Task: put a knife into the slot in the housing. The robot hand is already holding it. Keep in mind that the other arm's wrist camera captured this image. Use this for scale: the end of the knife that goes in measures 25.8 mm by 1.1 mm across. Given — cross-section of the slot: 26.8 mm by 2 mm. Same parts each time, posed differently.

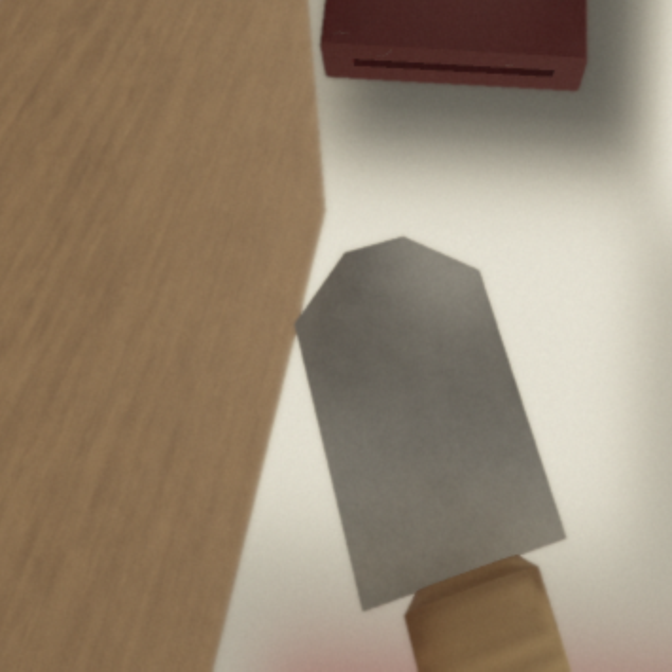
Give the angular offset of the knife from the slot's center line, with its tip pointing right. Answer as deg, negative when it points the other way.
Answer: -19.1

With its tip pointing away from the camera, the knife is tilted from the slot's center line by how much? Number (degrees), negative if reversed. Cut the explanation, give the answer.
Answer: 4.6

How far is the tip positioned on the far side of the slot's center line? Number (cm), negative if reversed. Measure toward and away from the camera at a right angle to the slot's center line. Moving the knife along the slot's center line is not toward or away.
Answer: 1.65

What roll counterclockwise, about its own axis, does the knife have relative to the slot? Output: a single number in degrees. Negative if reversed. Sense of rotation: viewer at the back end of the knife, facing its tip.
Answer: 0.0
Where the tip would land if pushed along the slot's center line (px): (384, 113)

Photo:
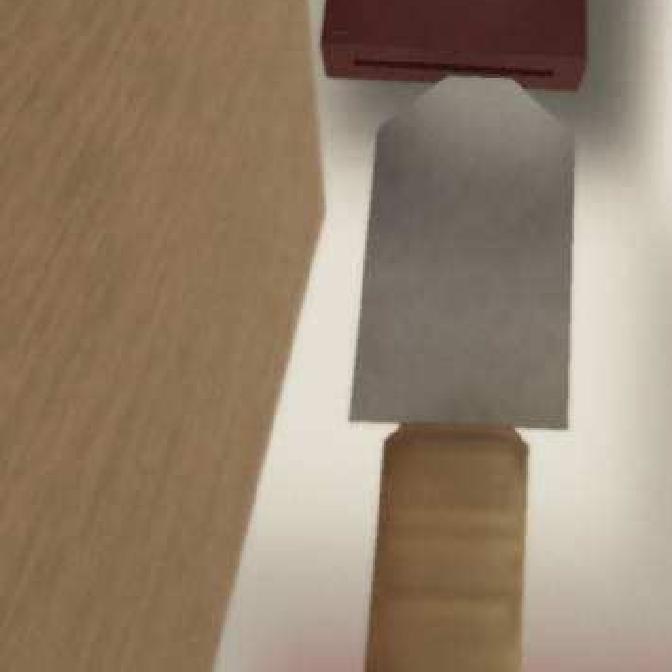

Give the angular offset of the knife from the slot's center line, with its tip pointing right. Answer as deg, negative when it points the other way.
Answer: 0.9

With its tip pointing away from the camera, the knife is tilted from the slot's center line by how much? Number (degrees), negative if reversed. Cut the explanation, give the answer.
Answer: -3.8

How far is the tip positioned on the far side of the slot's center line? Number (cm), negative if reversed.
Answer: -0.11

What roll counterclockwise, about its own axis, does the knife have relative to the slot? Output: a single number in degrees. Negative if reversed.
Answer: 4.3
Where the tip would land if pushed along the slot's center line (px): (480, 65)

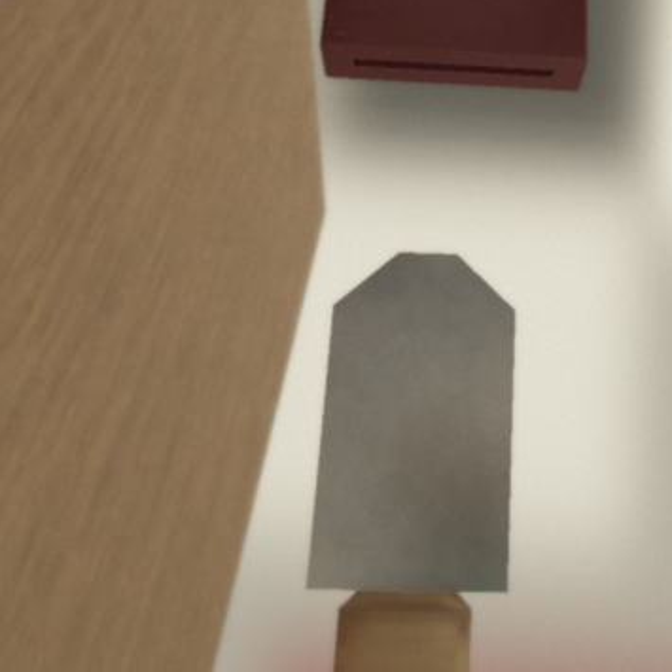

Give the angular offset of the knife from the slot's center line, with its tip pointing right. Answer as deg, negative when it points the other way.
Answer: 0.0

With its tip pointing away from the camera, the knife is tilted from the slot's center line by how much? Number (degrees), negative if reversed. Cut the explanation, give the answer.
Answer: -3.0

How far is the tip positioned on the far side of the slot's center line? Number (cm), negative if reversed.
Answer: 2.15

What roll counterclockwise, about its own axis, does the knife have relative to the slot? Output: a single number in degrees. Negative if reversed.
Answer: 2.3
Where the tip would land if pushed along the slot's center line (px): (435, 130)

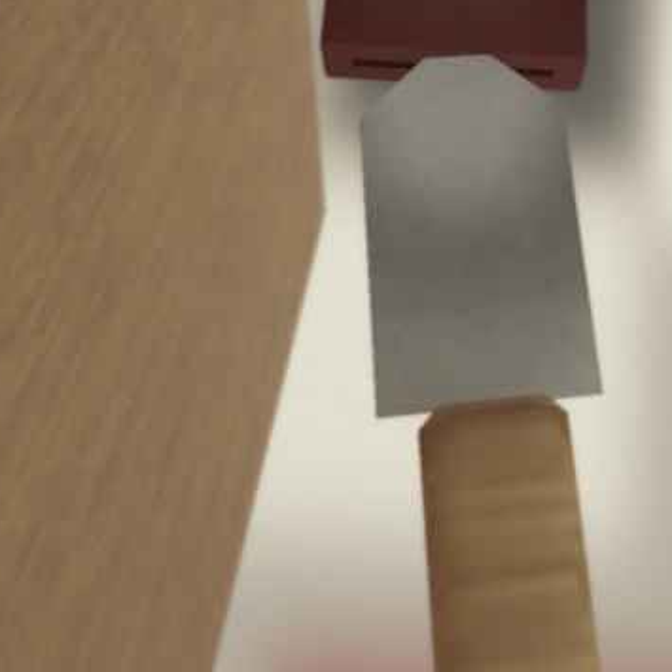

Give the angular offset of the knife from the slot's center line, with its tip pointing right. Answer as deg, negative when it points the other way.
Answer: -7.7

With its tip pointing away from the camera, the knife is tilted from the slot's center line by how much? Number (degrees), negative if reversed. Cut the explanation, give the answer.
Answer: -0.1

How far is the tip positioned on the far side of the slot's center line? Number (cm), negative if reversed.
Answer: -0.45

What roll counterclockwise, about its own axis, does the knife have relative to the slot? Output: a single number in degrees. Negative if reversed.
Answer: 0.0
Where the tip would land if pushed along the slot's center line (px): (457, 52)

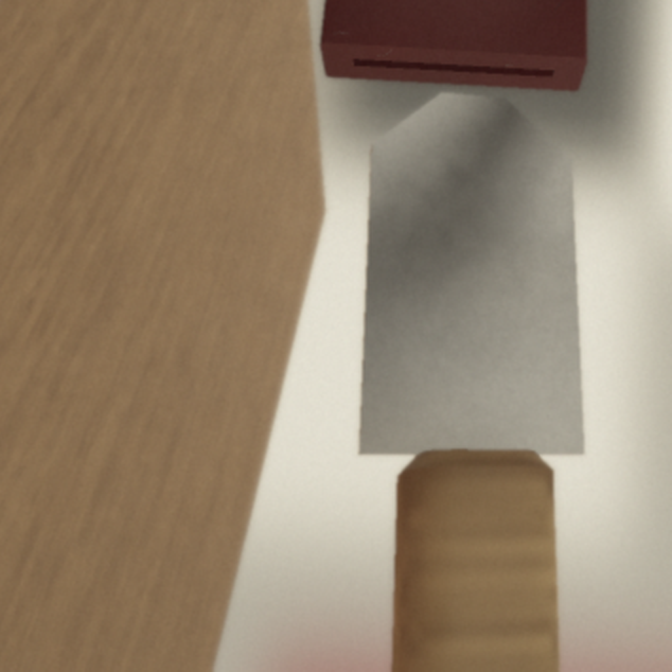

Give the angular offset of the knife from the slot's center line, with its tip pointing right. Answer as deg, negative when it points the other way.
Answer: -2.5

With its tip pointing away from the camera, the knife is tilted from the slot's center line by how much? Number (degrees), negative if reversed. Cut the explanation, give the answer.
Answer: -0.2

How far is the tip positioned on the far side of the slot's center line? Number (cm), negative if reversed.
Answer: -0.30

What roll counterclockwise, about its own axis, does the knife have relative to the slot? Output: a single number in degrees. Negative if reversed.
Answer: -10.2
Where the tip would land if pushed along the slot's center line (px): (475, 58)

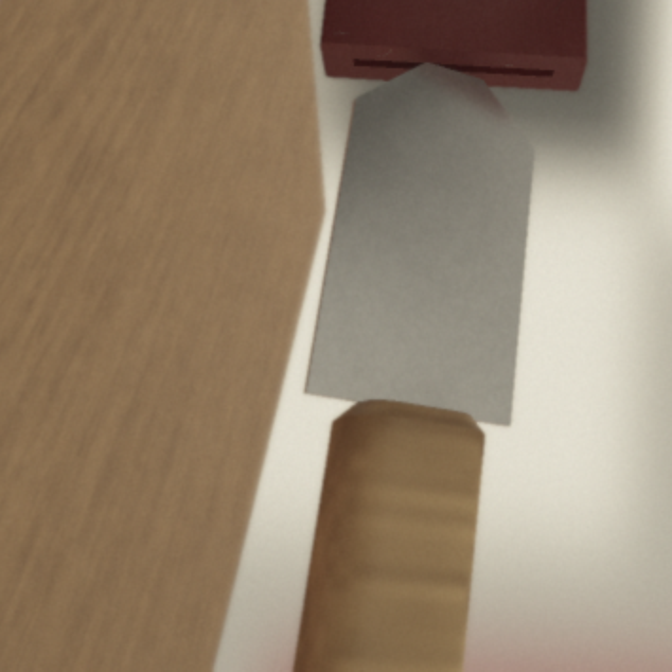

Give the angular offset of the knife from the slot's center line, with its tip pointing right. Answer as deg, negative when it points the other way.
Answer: 3.6

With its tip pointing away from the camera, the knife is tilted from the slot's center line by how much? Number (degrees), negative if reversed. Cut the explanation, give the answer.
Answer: 0.0

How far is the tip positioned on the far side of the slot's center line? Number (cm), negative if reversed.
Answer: 0.03

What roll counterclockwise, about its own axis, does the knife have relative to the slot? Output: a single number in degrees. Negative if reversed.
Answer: -23.7
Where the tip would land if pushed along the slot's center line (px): (454, 68)

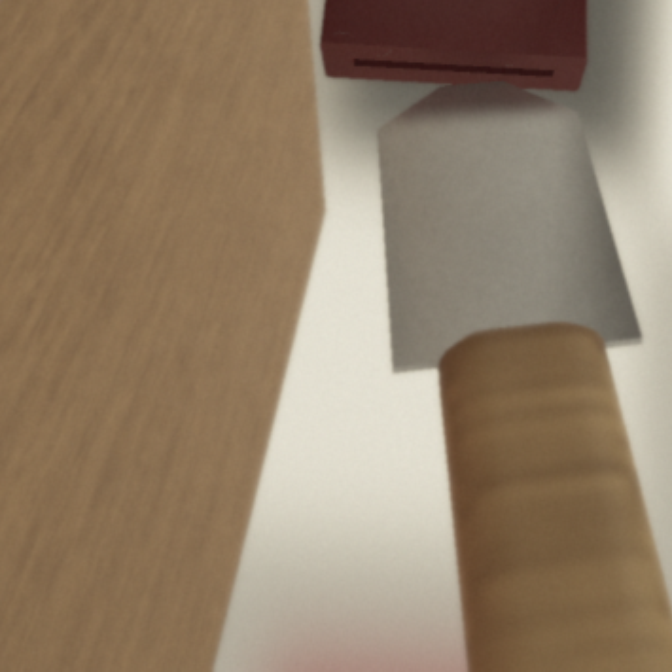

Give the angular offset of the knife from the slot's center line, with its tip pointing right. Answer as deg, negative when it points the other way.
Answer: -7.7

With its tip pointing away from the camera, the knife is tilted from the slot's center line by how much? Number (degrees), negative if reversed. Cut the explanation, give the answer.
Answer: 25.7

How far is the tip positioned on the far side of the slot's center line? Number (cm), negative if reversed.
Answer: 0.02

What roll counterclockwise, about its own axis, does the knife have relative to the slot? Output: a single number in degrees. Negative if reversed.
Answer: 2.5
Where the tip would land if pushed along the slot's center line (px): (472, 69)
